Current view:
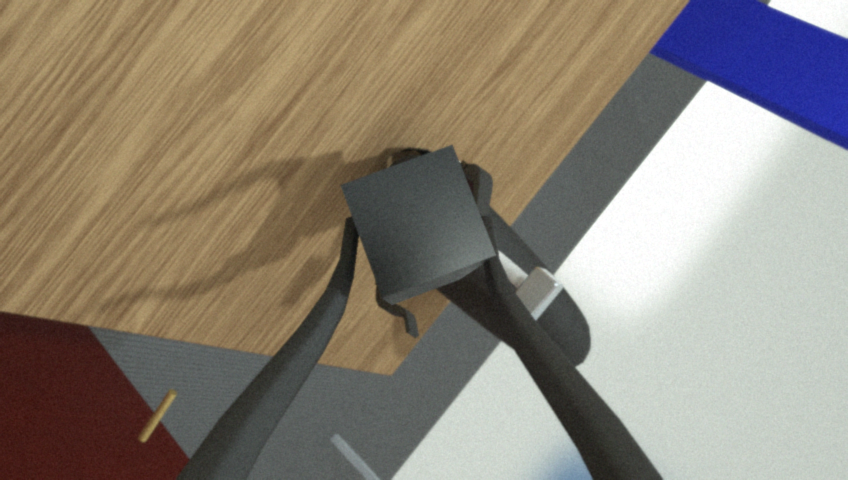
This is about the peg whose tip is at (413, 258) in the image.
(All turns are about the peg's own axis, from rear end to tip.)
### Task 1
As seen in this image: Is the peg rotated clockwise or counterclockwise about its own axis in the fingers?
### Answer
Counterclockwise
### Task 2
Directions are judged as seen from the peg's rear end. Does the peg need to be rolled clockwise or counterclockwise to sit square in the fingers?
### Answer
Clockwise
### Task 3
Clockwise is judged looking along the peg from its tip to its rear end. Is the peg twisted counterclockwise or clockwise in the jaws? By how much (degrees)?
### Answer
21° clockwise
